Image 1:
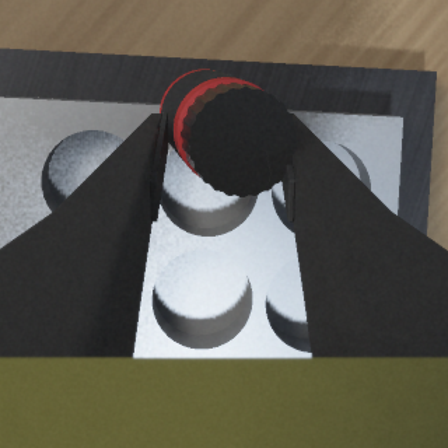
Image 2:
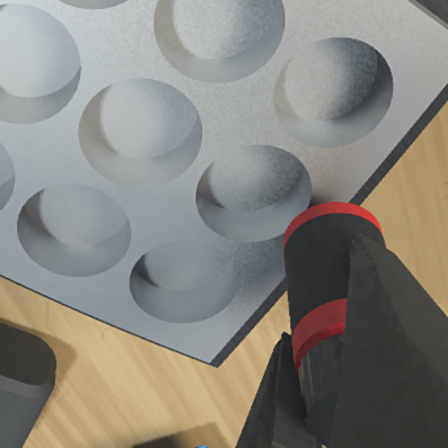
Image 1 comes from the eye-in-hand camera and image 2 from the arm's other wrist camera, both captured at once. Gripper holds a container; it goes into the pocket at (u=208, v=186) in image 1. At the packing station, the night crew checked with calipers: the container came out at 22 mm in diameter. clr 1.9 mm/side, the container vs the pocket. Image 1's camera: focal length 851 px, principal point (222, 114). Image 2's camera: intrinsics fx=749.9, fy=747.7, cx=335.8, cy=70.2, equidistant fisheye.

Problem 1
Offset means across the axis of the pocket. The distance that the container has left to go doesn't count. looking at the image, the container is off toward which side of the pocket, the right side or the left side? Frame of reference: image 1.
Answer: the left side
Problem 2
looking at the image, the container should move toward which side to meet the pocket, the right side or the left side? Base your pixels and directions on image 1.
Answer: the right side
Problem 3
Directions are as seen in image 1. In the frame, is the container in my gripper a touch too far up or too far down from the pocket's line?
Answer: up
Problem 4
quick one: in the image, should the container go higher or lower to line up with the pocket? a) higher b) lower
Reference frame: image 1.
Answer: b
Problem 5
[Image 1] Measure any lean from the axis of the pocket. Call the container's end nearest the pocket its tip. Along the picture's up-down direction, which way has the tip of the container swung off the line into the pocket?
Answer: Upward
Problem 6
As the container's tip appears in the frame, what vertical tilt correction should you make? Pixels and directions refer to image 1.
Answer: Tip tilted down
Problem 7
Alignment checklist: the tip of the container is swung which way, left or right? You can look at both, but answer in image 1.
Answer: left
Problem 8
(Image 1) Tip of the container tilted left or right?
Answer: Left
